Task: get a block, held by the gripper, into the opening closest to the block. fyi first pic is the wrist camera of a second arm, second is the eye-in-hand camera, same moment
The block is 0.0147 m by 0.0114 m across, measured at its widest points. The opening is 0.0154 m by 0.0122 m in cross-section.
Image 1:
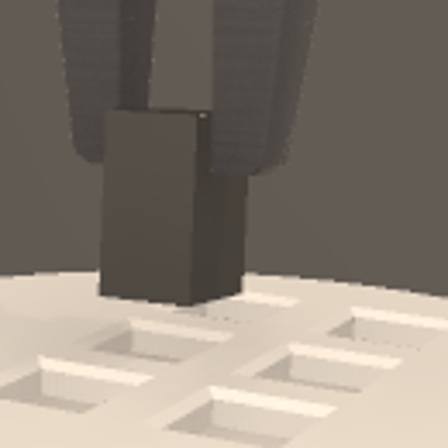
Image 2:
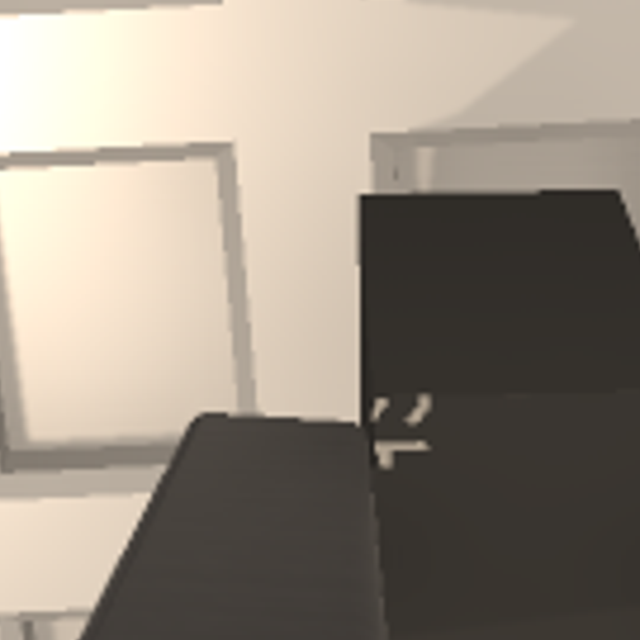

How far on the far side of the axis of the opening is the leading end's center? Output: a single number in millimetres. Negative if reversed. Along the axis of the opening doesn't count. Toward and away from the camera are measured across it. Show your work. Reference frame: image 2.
Image 2: leading end at (486, 346), opening at (528, 305)
Image 1: leading end at (171, 295), opening at (152, 339)
Let g be the gap along the axis, d the offset away from image 2's camera, and s the offset to the right in image 2
s ≈ -2.3 mm
In image 2 it looks 1.4 mm out along the axis: 0.33 g + 0.94 d + 0.03 s = 1.4
In image 1 it looks 5.3 mm out along the axis: 0.97 g + 0.22 d + 0.07 s = 5.3
Solving: g = 5.7 mm, d = -0.4 mm
Final answer: -0.4

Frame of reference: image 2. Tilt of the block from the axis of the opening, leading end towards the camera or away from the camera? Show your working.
Leading end at (486, 346)
20 mm back along its center line: (527, 558)
If it were straight, that would be at (509, 529)
The difference has a component of 32.3 px away from the camera
At about 24.41 px/mm, that's 32.3 / 24.41 = 1.3 mm
Its back end leans asin(1.3 / 20) = 4° that way, so its leading end points towards the camera
Final answer: towards

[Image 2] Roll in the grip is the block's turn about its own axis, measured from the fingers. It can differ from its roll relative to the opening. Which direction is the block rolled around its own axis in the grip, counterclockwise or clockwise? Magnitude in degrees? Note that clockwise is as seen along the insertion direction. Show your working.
Across its leading end, its midline runs from (360, 348) to (611, 343)
Square in the fingers, that would run from (360, 337) to (610, 354)
So it's rolled about 5° counterclockwise
Final answer: counterclockwise, 5°

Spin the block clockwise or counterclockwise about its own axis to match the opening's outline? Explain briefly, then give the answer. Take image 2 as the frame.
Across its leading end, its midline runs from (360, 348) to (611, 343)
Matched to the opening, that would run from (360, 354) to (611, 338)
So it's rolled about 3° clockwise
Final answer: counterclockwise

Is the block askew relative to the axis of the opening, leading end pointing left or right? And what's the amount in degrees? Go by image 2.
left, 1°

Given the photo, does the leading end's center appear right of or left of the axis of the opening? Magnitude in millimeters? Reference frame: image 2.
left, 2.3 mm

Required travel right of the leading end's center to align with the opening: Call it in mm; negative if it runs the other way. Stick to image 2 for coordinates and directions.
2.3

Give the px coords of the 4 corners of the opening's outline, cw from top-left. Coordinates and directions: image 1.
(76, 345), (133, 320), (225, 334), (173, 361)

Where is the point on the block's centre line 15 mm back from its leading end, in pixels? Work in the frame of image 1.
(177, 166)

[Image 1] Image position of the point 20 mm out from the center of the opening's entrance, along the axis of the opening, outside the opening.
(160, 171)

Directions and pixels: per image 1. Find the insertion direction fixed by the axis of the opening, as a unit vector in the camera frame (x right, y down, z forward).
[-0.04, 0.99, 0.12]

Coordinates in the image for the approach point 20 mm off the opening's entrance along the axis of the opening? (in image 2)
(559, 469)

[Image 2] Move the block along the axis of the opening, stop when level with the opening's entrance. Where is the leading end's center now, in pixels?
(480, 305)

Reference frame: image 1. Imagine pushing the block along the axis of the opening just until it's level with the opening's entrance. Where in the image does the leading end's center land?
(169, 342)
